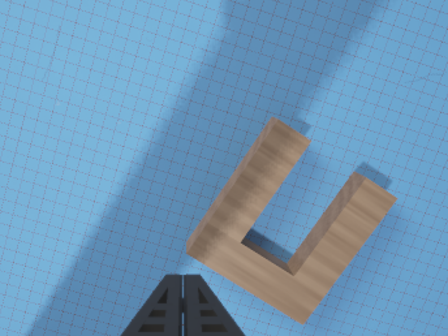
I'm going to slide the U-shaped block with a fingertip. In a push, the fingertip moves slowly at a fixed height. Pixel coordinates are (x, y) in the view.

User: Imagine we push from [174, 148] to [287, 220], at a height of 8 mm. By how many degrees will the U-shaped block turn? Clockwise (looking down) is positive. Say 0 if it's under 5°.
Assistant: 8
